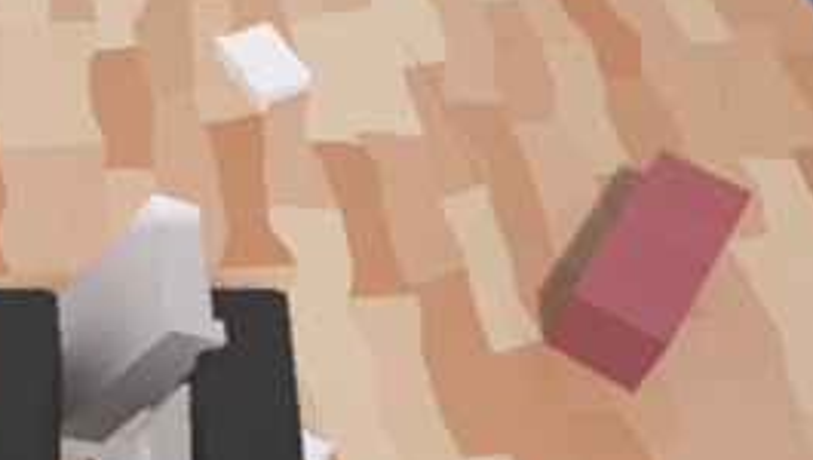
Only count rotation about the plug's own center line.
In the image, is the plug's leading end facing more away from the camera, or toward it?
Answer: Away
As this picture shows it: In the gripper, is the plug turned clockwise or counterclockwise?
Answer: Clockwise
